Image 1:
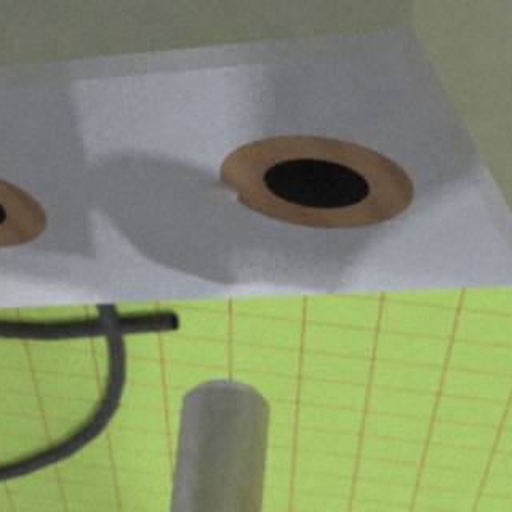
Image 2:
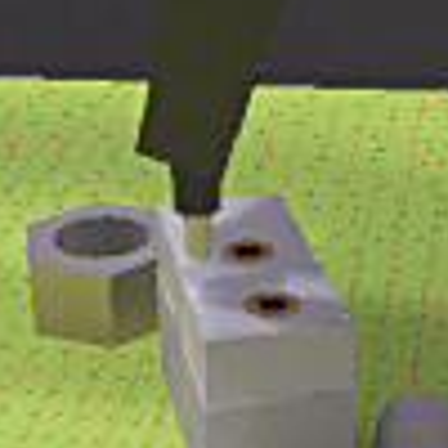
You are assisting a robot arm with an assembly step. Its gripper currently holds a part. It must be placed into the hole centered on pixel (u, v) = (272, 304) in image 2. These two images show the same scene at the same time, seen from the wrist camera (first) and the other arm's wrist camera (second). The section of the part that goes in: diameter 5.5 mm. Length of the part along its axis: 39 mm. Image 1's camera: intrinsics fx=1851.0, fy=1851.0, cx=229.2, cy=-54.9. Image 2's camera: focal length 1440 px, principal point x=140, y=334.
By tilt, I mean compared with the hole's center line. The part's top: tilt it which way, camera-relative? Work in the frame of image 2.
Away from the camera.
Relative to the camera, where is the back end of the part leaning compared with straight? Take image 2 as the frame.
Toward the camera
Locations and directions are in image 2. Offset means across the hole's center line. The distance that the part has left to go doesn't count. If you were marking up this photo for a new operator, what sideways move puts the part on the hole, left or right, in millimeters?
Right, 14 mm
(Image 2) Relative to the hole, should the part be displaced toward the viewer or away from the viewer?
Toward the viewer
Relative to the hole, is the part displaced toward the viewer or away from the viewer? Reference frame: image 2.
Away from the viewer
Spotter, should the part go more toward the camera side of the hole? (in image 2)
Yes
